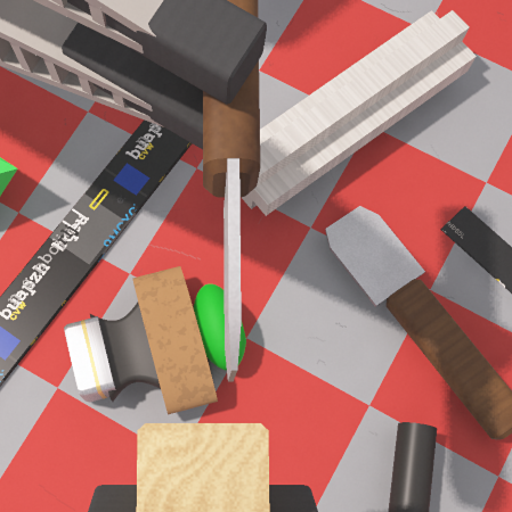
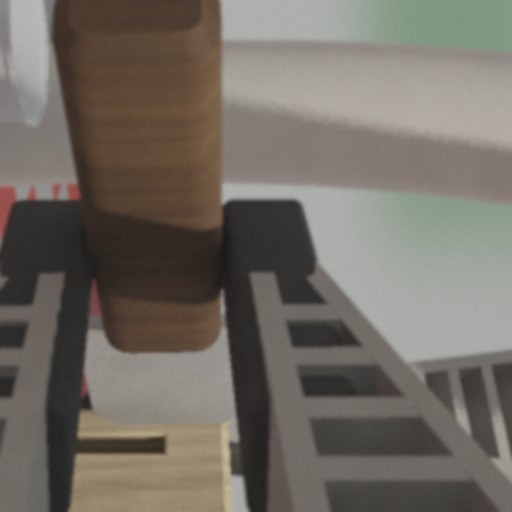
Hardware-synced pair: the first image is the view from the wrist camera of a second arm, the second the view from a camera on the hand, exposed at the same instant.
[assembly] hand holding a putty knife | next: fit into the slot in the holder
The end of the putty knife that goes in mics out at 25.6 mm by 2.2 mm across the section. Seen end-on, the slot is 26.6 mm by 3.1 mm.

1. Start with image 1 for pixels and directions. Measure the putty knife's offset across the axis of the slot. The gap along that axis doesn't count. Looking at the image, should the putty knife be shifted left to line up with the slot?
Yes

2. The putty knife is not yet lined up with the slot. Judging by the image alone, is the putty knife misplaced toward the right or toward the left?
Toward the right

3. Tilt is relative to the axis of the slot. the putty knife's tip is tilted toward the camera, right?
yes

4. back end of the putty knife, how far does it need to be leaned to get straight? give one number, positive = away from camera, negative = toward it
-2°

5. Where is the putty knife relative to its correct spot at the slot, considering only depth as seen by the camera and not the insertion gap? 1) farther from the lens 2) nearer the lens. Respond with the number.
2

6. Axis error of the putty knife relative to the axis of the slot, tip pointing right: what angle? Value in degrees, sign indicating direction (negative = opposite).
0
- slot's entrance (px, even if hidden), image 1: (226, 425)
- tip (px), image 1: (232, 376)
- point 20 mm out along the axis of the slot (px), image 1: (226, 331)
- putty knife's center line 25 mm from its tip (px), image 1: (231, 252)
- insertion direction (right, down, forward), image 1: [0.00, 0.99, -0.13]
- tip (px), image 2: (171, 421)
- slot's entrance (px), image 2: (90, 444)
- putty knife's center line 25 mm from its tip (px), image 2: (166, 361)
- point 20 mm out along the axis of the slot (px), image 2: (85, 400)
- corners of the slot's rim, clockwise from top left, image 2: (17, 435), (164, 435), (165, 452), (16, 453)
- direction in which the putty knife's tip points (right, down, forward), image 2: [0.05, 0.67, 0.74]
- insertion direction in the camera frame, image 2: [0.01, 0.67, 0.74]
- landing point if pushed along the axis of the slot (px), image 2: (171, 440)
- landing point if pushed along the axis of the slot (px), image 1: (232, 423)
